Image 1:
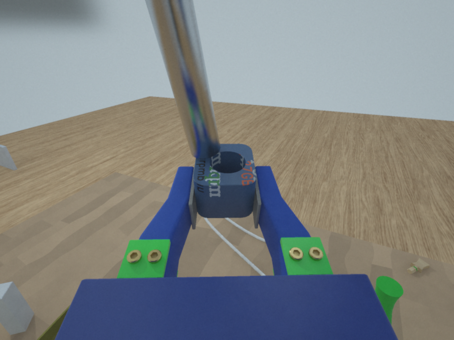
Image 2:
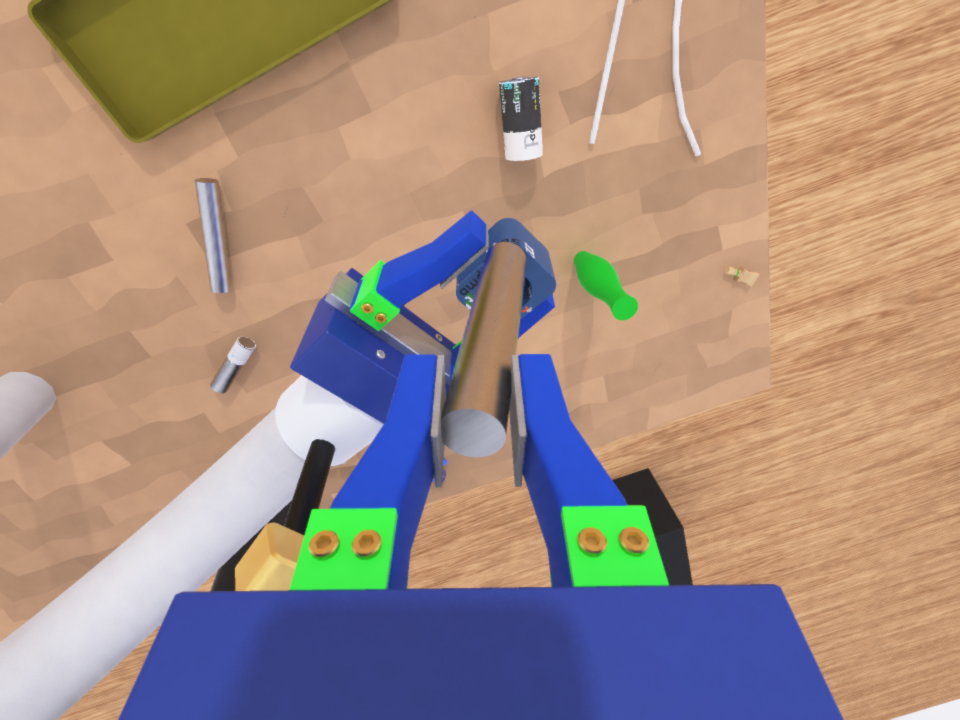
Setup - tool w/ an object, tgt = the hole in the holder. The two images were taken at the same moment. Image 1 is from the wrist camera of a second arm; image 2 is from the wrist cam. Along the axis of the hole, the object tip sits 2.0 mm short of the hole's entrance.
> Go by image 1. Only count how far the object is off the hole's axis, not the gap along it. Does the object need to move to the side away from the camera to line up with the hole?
No

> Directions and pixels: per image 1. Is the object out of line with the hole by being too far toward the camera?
No

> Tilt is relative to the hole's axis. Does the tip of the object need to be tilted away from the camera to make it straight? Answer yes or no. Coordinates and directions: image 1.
no

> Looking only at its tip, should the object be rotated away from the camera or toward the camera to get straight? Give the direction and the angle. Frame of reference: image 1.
Toward the camera, 3°

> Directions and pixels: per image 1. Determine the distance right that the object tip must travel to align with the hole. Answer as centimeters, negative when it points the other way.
1.27

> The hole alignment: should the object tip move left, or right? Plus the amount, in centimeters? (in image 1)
1.27 cm right

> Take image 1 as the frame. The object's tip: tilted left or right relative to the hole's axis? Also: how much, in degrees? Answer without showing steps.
8° right
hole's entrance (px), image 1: (227, 161)
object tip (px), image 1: (205, 149)
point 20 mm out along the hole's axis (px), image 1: (227, 131)
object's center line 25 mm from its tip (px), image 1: (196, 112)
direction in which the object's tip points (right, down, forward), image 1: [0.12, 0.74, 0.67]
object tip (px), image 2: (505, 261)
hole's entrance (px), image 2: (509, 291)
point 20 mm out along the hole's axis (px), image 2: (511, 318)
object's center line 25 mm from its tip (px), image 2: (499, 291)
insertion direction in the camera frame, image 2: [-0.02, -0.63, 0.77]
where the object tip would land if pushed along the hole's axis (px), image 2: (505, 259)
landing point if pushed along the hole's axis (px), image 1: (205, 151)
